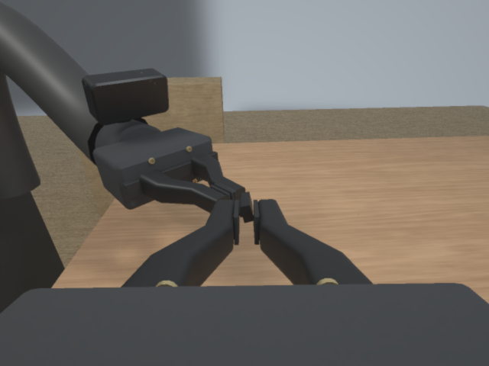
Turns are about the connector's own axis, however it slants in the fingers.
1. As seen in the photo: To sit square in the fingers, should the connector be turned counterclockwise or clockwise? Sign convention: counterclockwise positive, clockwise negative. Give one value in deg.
-14
